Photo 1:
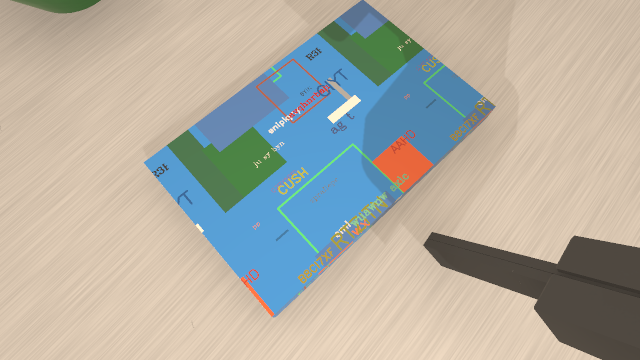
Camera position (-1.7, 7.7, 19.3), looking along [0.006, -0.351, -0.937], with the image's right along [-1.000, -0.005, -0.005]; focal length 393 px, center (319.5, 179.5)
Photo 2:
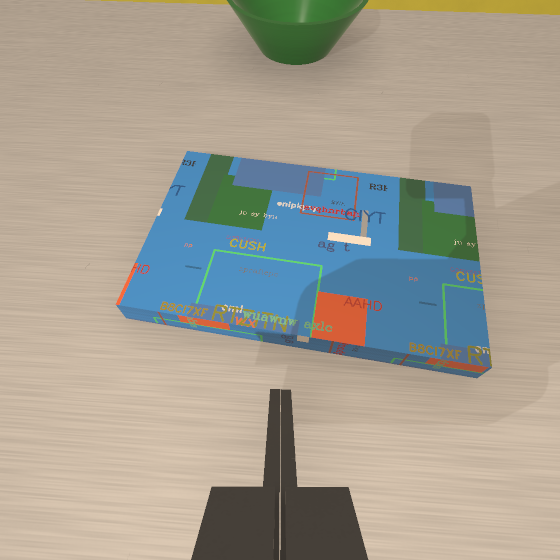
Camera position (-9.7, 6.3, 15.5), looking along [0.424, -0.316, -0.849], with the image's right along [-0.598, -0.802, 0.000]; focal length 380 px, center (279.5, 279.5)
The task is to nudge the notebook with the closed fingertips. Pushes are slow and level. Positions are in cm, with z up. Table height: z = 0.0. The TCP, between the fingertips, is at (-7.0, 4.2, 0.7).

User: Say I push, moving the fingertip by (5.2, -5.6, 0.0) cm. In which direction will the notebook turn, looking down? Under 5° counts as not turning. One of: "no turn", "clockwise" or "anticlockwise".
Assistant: no turn
